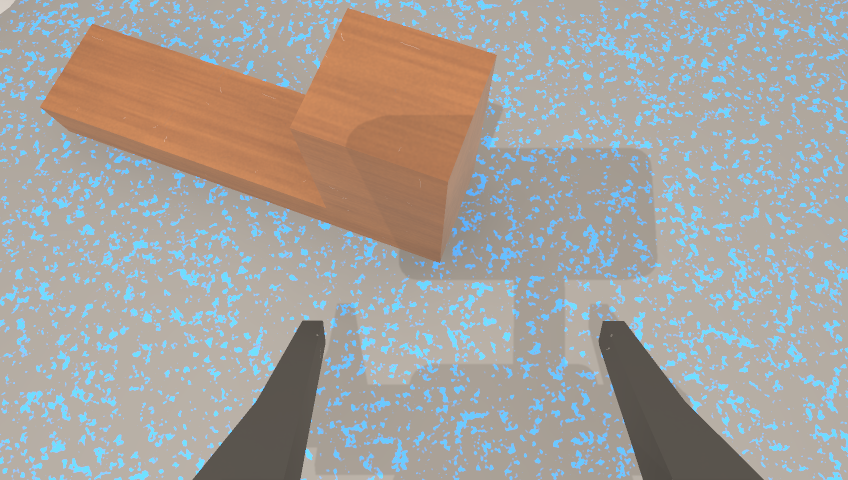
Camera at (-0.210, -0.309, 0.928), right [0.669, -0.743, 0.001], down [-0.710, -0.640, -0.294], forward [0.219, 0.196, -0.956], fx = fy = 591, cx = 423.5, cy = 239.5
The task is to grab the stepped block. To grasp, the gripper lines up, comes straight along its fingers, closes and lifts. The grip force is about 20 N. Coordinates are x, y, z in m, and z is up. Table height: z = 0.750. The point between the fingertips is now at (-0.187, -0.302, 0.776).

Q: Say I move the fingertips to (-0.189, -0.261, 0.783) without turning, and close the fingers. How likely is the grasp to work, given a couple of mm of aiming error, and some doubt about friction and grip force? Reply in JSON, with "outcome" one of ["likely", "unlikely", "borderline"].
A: {"outcome": "unlikely"}

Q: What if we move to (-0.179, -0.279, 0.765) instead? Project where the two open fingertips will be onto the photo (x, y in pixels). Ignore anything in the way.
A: (292, 264) and (541, 264)

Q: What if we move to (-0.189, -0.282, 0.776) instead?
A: (266, 287) and (536, 287)

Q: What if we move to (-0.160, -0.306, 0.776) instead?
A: (404, 267) and (672, 267)

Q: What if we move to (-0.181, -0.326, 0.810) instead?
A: (404, 369) and (766, 369)
